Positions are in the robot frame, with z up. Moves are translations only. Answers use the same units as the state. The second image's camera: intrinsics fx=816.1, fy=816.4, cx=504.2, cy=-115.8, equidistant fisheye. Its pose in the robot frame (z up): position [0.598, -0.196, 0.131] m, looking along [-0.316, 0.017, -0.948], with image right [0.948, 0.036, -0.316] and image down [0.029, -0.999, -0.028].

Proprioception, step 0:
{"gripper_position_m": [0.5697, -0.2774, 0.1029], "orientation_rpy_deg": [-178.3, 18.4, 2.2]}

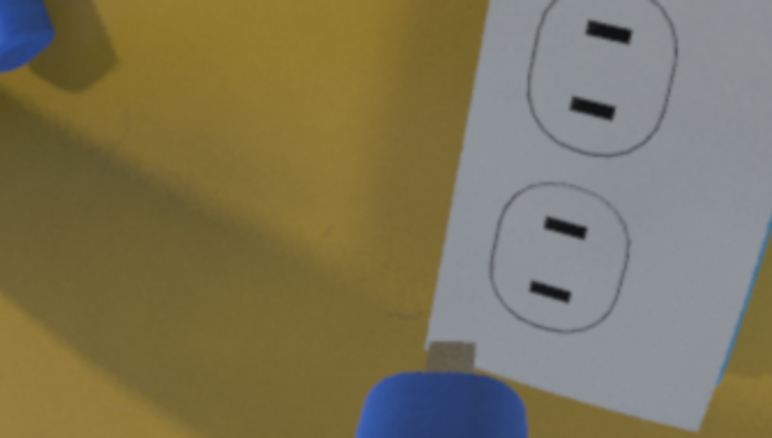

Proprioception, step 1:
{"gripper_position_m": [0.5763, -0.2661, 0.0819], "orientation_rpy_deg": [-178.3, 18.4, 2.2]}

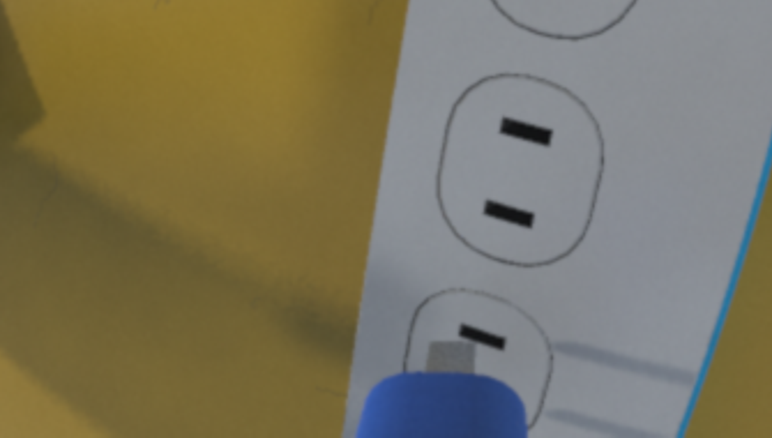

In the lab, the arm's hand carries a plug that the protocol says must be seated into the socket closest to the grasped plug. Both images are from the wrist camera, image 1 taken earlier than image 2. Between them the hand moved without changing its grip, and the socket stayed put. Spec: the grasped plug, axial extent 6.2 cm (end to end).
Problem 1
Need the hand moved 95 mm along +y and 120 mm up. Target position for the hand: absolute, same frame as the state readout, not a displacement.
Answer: [0.5763, -0.1711, 0.2019]
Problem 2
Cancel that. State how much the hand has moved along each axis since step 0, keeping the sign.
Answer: [0.0066, 0.0113, -0.0210]
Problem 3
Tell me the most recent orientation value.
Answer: [-178.3, 18.4, 2.2]
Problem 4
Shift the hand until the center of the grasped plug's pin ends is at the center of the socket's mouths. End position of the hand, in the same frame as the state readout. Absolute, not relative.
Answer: [0.5764, -0.2693, 0.0734]
